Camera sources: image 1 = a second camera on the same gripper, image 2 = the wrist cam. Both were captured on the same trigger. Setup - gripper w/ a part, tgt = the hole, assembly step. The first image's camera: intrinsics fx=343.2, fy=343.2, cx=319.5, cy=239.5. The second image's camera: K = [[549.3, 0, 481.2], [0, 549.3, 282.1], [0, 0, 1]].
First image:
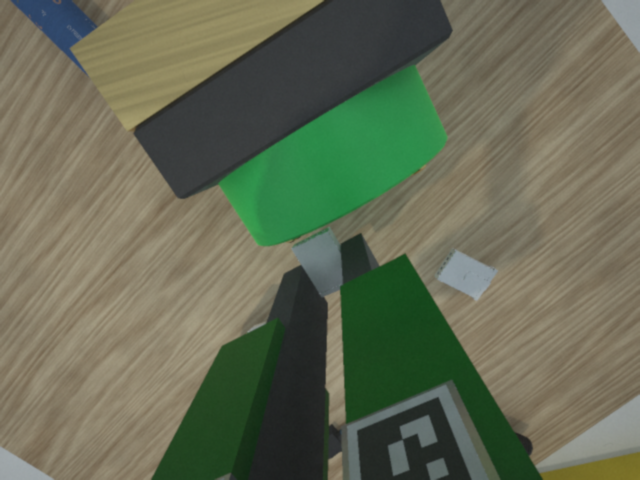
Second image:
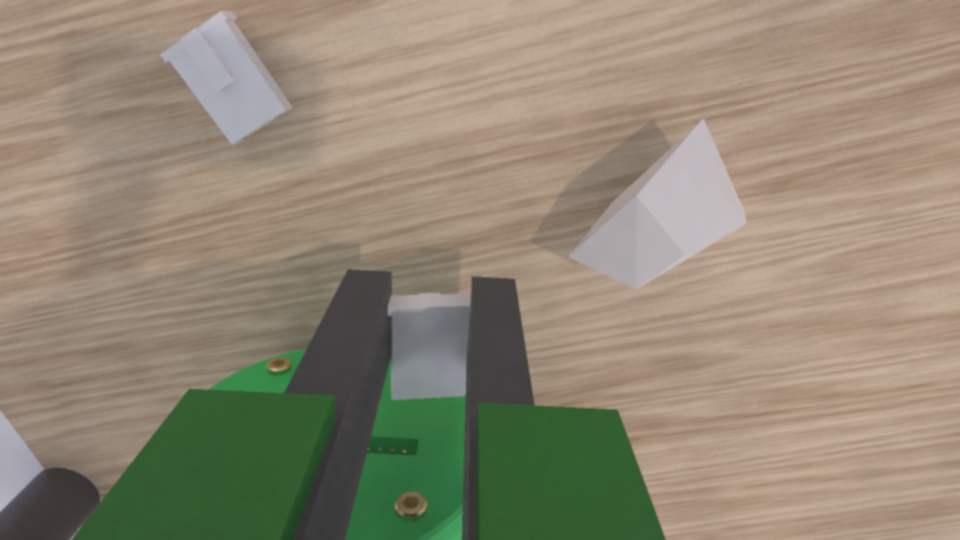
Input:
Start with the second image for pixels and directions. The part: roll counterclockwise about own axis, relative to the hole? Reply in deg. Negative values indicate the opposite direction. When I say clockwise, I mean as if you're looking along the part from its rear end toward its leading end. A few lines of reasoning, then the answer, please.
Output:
Across its leading end, its midline runs from [391, 393] to [463, 389]
Matched to the hole, that would run from [391, 389] to [464, 394]
So it's rolled about 11° counterclockwise
Answer: 11
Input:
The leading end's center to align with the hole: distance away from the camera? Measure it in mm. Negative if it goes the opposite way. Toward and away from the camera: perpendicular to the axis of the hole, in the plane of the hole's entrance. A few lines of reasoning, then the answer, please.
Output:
The second image: leading end at [428, 391], hole at [379, 444]
The first image: leading end at [310, 237], hole at [319, 207]
Let g be the gap along the axis, d the offset away from the second image's camera, and s the offset to the right in the second image
s ≈ 11.6 mm
In the second image it looks 11.9 mm out along the axis: 0.75 g + 0.67 d - 0.04 s = 11.9
In the first image it looks 8.7 mm out along the axis: 0.99 g - 0.15 d - 0.04 s = 8.7
Solving: g = 10.3 mm, d = 6.9 mm
Answer: -6.9
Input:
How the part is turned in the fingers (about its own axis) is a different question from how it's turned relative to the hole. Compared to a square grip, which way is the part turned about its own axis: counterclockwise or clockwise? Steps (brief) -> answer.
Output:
Across its leading end, its midline runs from [391, 393] to [463, 389]
Square in the fingers, that would run from [391, 390] to [464, 393]
So it's rolled about 10° counterclockwise
Answer: counterclockwise
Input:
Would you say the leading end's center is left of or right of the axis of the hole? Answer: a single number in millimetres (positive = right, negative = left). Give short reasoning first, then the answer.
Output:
Leading end at [428, 391], hole at [379, 444]
Gap along the axis ≈ 10.4 mm
Pushed straight in, it lands at [426, 424]
Its miss has a component of 46.9 px right
Scale that way ≈ 4.05 px/mm
Offset = 46.9 / 4.05 = 11.6 mm
Answer: 11.6
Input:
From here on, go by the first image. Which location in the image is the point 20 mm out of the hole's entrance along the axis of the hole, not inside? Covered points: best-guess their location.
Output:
[344, 251]
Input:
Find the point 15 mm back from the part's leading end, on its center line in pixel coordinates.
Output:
[327, 267]
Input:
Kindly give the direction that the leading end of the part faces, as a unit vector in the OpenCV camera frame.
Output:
[-0.50, -0.83, -0.24]
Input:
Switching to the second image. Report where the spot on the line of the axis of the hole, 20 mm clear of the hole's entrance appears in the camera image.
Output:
[378, 376]
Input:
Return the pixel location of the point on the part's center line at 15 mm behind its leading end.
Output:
[429, 340]
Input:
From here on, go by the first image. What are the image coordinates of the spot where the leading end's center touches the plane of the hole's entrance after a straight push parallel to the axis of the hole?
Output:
[297, 216]
